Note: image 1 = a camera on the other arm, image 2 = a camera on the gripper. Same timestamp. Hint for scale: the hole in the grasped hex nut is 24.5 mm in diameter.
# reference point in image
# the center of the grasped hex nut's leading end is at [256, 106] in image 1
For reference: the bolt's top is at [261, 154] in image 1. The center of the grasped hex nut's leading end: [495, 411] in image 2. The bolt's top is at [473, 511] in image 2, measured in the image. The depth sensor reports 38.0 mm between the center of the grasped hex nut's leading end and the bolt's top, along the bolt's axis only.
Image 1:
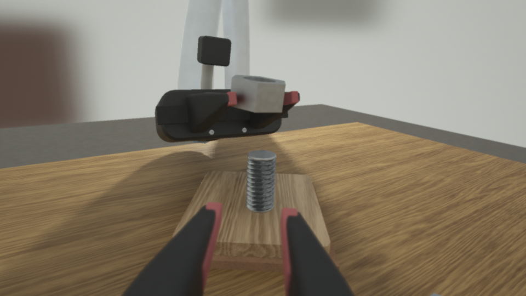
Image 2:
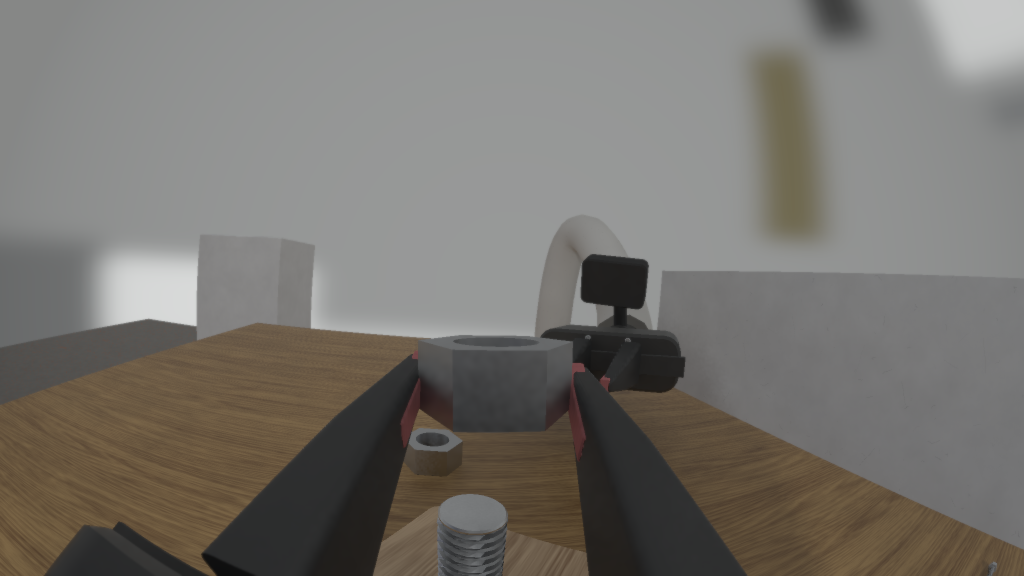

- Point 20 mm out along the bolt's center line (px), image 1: [262, 129]
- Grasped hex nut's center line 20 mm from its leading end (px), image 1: [259, 79]
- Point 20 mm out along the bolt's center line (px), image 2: [475, 460]
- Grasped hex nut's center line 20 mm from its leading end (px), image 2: [496, 343]
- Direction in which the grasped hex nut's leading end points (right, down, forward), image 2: [-0.02, 1.00, -0.04]
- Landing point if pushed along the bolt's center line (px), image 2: [487, 516]
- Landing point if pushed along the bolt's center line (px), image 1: [254, 153]

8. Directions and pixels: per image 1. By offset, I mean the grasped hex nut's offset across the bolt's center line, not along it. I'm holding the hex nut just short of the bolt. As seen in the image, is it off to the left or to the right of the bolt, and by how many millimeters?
To the left, 5.5 mm

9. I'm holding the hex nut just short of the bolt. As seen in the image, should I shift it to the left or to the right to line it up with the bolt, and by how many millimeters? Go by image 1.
To the right, 5.5 mm

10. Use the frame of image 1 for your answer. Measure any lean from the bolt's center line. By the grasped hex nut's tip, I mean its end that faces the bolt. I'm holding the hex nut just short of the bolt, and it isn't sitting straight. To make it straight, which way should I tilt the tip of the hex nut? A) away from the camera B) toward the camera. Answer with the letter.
B
